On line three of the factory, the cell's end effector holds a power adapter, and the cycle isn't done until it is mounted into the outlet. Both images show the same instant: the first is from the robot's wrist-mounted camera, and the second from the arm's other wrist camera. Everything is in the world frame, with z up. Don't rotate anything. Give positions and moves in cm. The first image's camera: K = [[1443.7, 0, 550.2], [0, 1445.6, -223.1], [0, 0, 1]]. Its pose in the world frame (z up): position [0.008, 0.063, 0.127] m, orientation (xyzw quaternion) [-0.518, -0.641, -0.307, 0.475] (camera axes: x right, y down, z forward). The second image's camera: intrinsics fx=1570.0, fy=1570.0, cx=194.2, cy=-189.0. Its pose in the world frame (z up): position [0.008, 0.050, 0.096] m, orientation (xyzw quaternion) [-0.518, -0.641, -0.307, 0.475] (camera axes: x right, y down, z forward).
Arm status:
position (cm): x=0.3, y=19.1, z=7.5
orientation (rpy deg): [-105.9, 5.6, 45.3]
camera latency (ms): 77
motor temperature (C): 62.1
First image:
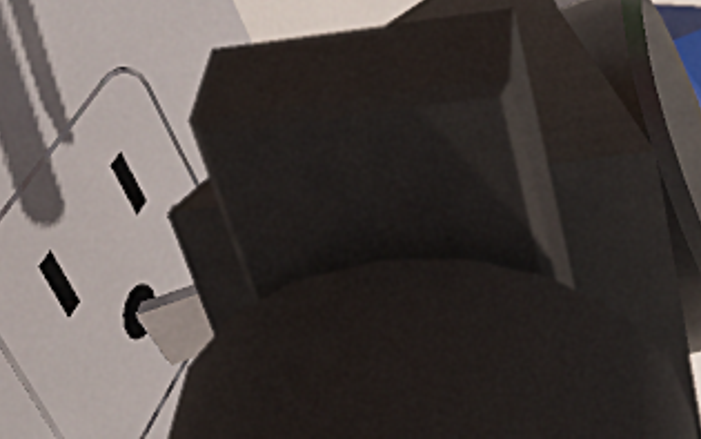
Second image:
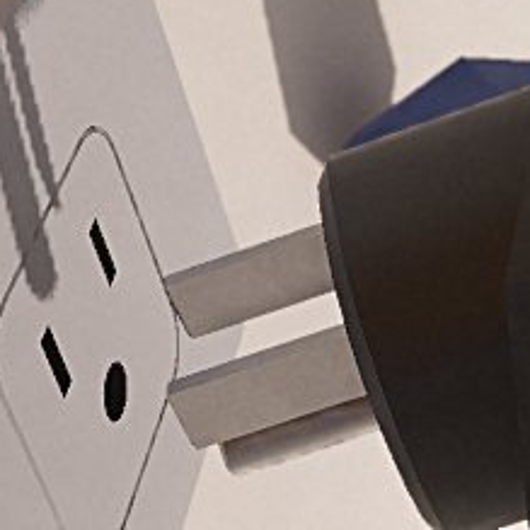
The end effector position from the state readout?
x=0.3, y=19.1, z=7.5
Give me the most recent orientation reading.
[-105.9, 5.6, 45.3]
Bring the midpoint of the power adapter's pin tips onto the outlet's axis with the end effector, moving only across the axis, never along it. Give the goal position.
x=-0.1, y=19.3, z=7.5
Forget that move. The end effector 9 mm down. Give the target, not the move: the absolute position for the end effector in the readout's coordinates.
x=0.3, y=19.1, z=6.6
